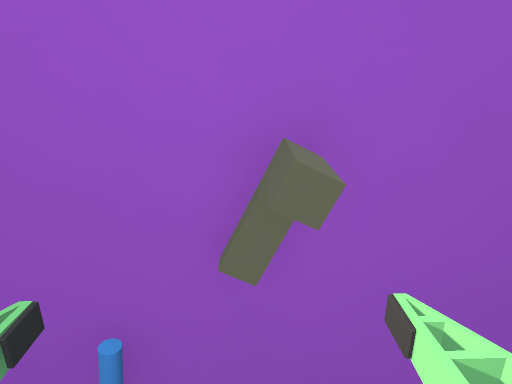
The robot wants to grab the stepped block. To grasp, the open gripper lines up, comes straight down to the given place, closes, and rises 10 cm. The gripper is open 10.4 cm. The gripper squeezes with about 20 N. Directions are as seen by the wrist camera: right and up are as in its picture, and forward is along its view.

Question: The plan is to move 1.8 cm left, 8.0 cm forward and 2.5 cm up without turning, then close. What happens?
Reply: A finger hits the stepped block on the way in.

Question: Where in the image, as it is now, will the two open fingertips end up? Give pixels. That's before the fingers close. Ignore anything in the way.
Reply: [98, 215] and [296, 212]

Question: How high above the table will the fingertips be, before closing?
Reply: 4.0 cm

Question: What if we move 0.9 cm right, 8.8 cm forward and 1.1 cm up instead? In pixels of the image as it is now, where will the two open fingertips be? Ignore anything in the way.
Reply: [155, 238] and [344, 235]
